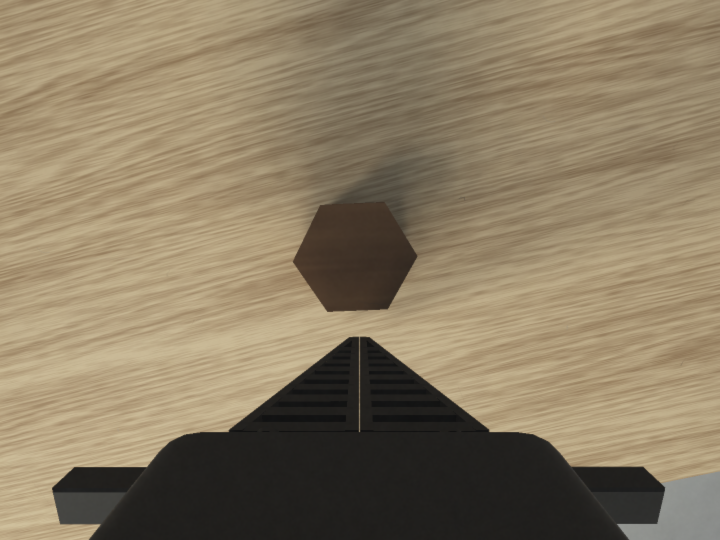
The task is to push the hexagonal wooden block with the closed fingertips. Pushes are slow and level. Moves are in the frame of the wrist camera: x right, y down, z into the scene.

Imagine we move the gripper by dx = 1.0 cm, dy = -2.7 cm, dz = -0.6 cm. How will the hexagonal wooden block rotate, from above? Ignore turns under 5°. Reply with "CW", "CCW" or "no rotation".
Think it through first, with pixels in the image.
The push goes from (359, 345) to (384, 279).
In the image, it goes mostly up.
The center of mass is at (355, 252).
The push's line passes right of the center of mass.
Pushing up, right of the center of mass, turns it counterclockwise.
Answer: CCW

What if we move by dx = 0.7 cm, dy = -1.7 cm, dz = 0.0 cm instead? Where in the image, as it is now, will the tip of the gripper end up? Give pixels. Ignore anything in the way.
(377, 303)

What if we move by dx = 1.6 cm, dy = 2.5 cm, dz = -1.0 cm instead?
(400, 416)

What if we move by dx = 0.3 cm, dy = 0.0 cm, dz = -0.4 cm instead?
(366, 347)

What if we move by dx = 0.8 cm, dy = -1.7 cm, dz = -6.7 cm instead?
(397, 336)
